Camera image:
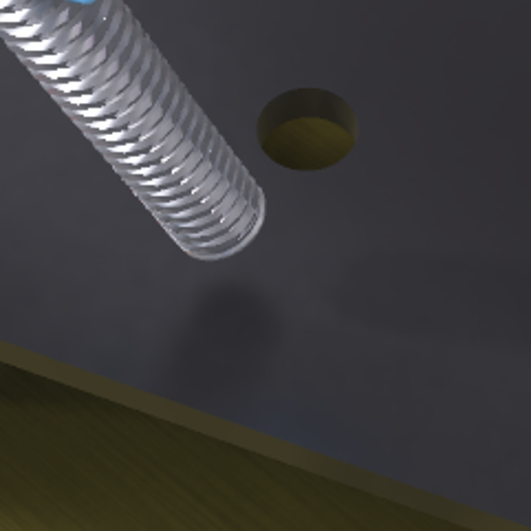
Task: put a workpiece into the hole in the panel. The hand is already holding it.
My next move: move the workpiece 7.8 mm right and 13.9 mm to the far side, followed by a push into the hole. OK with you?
Not yet. Tilt the workpiece's upper end 19 deg right and 3 deg to the near side, pivoting on its bottom. Then make that move, and push it straight in.

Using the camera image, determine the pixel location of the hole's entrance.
(307, 128)

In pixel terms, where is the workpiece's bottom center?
(222, 220)

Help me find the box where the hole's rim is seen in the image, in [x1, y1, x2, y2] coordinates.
[256, 87, 358, 171]

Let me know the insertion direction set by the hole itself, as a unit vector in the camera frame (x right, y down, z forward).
[-0.01, 0.48, 0.88]

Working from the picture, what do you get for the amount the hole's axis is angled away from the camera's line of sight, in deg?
36

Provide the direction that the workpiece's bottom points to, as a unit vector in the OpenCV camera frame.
[0.32, 0.46, 0.83]

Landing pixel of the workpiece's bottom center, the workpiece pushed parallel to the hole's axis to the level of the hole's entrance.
(229, 272)

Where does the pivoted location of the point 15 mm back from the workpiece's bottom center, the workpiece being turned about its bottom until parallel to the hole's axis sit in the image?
(204, 105)

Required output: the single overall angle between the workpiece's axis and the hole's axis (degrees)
20
